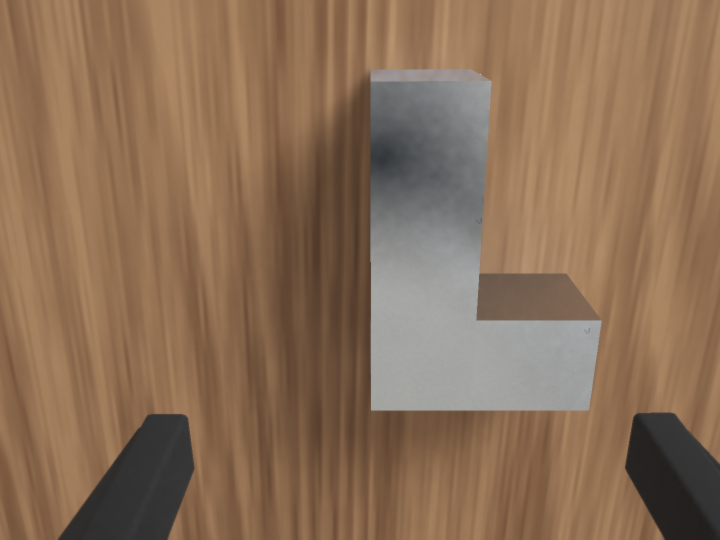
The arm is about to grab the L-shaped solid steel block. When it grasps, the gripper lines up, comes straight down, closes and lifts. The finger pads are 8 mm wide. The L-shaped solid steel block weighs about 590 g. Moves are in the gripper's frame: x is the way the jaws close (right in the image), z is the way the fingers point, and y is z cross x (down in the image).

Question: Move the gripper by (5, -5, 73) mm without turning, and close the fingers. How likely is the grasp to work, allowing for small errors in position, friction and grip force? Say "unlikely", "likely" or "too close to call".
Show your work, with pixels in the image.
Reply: Open fingertips: (280, 256) and (548, 254)
Their height above the table: 6 mm
Way in: clear.
The fingers overlap it by 24 mm from their tips.
Width at the pads: 24 mm
Once gripped, the pads press on it head-on.
Weight: about 590 g
Center of mass: (448, 268), 7 mm horizontally from the middle of where it's gripped
The pads can hold that.
Answer: likely

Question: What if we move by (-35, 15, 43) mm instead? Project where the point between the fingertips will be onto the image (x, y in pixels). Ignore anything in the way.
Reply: (245, 384)

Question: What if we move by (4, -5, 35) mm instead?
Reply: (420, 320)
